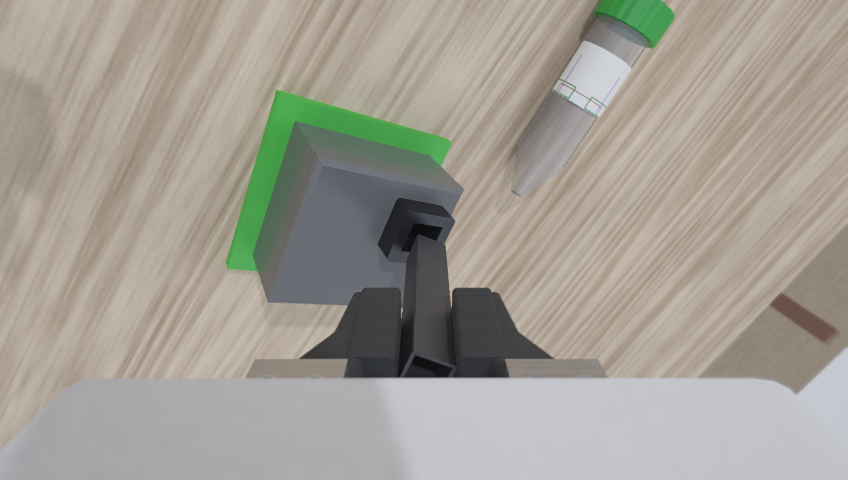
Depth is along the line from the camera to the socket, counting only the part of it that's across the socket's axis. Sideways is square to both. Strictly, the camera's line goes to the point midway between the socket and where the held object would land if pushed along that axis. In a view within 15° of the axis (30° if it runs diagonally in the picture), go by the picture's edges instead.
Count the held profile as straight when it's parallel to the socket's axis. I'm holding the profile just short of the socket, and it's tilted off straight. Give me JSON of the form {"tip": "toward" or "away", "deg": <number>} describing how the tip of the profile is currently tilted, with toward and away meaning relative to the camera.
{"tip": "away", "deg": 26}
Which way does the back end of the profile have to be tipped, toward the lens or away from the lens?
Away from the lens
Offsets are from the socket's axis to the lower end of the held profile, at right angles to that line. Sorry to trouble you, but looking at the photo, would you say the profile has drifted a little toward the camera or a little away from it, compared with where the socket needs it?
away
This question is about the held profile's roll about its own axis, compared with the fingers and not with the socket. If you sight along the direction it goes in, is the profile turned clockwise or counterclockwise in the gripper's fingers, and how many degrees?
Clockwise, 23 degrees
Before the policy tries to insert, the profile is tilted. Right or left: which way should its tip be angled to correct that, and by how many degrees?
Left, 14 degrees
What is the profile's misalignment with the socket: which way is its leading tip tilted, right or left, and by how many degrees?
Right, 14 degrees
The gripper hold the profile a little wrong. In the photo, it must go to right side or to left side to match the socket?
Right side
